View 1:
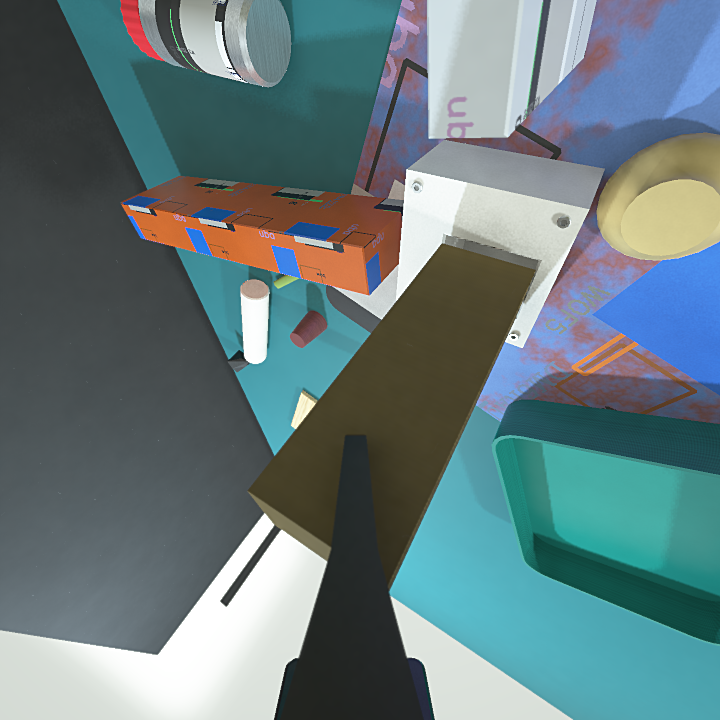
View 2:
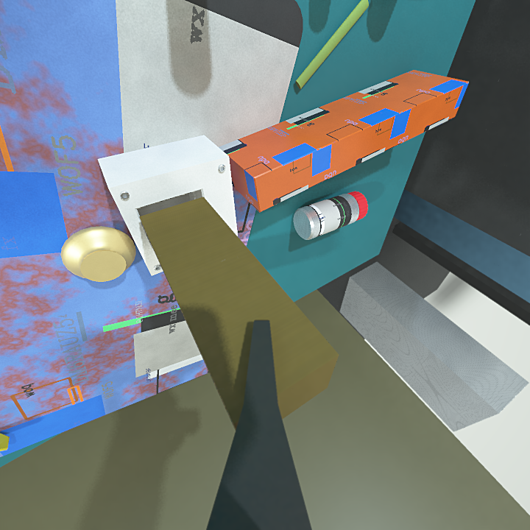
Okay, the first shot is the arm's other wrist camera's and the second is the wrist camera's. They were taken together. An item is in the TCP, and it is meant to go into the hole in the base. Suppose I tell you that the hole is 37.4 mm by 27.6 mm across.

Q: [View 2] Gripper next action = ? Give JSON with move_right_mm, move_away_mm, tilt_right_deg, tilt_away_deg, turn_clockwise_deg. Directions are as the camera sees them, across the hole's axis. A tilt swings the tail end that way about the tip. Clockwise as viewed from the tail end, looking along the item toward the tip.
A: {"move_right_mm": 1.0, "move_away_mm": -0.5, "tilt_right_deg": 0, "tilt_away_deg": 2, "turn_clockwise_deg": 0}
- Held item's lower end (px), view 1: (478, 283)
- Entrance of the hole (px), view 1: (481, 277)
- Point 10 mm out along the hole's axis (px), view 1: (473, 289)
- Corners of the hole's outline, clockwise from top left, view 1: (445, 235), (538, 261), (515, 316), (435, 289)
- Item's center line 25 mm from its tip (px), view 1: (456, 321)
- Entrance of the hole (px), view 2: (176, 219)
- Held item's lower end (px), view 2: (178, 225)
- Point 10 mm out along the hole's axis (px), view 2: (182, 228)
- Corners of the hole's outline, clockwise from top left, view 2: (137, 209), (201, 190), (209, 227), (153, 247)
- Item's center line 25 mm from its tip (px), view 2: (193, 249)
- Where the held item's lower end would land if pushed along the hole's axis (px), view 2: (175, 220)
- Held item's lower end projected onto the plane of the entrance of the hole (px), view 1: (483, 276)
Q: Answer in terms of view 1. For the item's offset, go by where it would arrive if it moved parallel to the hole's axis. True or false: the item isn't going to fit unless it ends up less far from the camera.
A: False
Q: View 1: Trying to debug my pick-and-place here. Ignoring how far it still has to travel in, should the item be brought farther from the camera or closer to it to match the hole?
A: Farther
